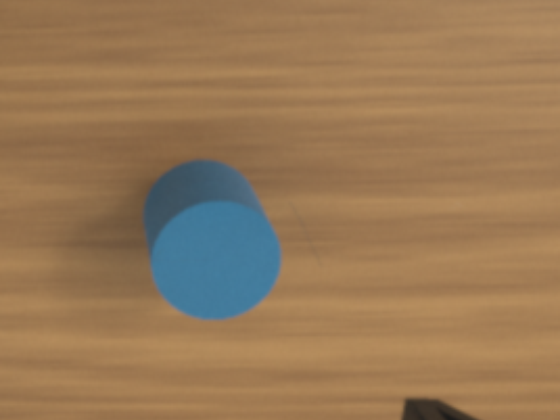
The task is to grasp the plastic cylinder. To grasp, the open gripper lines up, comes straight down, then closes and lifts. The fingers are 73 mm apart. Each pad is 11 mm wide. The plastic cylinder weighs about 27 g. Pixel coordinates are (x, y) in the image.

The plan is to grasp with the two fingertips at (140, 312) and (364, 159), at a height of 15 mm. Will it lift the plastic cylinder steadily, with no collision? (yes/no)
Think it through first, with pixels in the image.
Way in: clear.
The fingers overlap it by 20 mm from their tips.
Width at the pads: 31 mm
Once gripped, the pads press on it about 10° from head-on.
Weight: about 27 g
Center of mass: (207, 236), 8 mm horizontally from the middle of where it's gripped
The pads can hold that.
Answer: yes
